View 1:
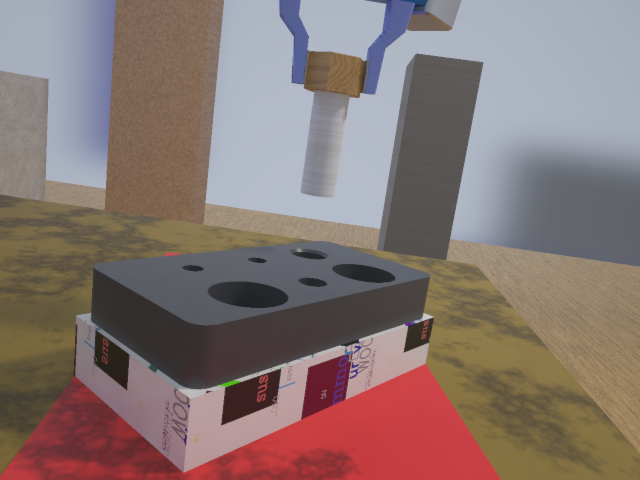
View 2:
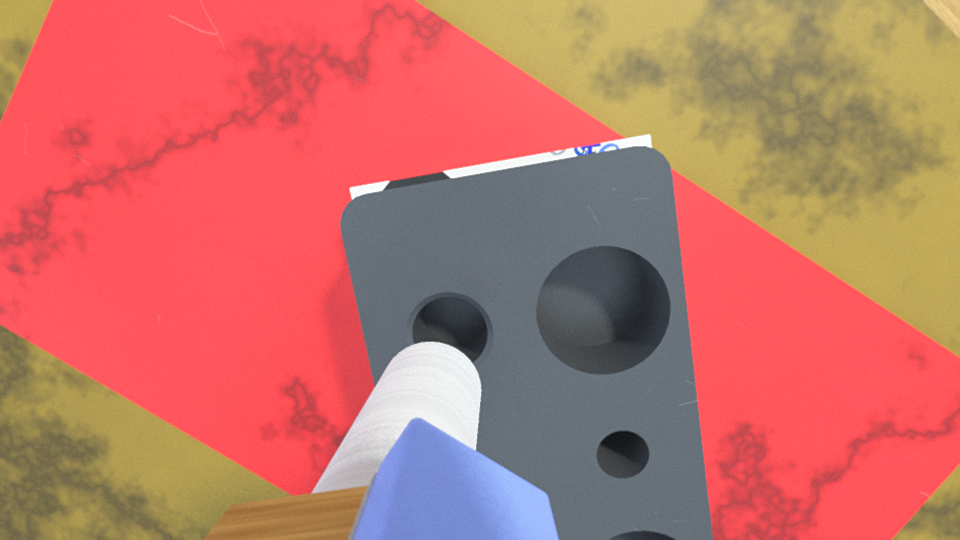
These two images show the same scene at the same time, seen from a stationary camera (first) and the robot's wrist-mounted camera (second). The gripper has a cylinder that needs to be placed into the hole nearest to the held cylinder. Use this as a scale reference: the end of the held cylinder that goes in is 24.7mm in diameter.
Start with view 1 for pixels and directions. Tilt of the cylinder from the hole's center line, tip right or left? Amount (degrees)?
0.6° left

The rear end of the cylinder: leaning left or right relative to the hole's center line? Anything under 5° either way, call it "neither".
neither
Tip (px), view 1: [317, 194]
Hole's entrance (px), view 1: [309, 253]
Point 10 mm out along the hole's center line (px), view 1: [311, 240]
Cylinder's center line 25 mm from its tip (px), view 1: [322, 159]
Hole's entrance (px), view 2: [449, 335]
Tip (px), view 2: [431, 389]
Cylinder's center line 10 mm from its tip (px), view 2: [425, 407]
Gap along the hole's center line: 43.9 mm
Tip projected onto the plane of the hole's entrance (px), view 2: [449, 335]
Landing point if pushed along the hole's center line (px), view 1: [309, 253]
